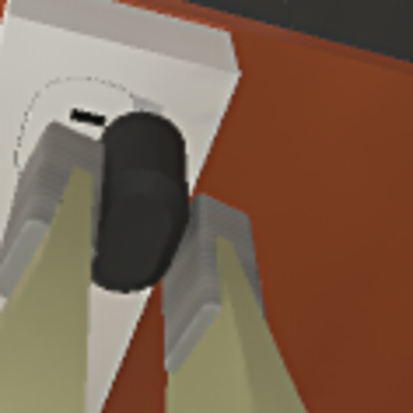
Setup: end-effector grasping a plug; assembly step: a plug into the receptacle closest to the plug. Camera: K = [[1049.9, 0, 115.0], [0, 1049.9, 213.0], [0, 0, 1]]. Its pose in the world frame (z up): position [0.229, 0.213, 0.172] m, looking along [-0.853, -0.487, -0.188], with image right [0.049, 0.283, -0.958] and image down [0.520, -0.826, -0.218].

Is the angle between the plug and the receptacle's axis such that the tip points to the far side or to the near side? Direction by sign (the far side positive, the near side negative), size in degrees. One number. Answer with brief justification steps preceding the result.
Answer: If it were straight, the plug would be seen about 32° from end-on
It's seen about 24° from end-on
Its tail end leans 32 - 24 = 8° to the near side, so its tip points to the far side
Final answer: +8
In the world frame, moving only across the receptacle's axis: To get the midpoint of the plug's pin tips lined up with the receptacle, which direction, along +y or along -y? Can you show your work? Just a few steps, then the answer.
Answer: Move right ≈ -11.7 mm, along [0.03, 0.31, -0.95]
Move to the far side ≈ 5.3 mm, along [-0.08, -0.95, -0.31]
y: -11.7 × 0.31 + 5.3 × -0.95 = -8.7 mm
Final answer: -y
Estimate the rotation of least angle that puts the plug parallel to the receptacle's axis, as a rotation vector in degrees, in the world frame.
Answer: [0, 5, -6]
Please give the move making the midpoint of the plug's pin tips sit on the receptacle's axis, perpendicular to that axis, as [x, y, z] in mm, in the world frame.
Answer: [-0.7, -8.7, 9.5]
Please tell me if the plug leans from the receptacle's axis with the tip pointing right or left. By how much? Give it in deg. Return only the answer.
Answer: 3 deg right
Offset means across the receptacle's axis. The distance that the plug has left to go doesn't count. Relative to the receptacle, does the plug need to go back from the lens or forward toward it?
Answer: Back from the lens, 5.3 mm.
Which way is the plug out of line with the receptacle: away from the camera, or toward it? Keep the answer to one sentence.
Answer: It is out of line toward the camera.
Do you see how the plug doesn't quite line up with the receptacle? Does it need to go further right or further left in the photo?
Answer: It needs to go further left.
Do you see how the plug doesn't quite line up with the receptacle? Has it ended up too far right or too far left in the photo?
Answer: It's ended up too far right.
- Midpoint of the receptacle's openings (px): (80, 143)
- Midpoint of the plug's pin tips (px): (136, 129)
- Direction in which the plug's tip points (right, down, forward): [0.03, -0.47, 0.88]
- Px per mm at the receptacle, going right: 4.7
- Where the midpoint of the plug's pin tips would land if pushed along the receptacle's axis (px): (135, 119)
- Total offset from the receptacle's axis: 12.8 mm
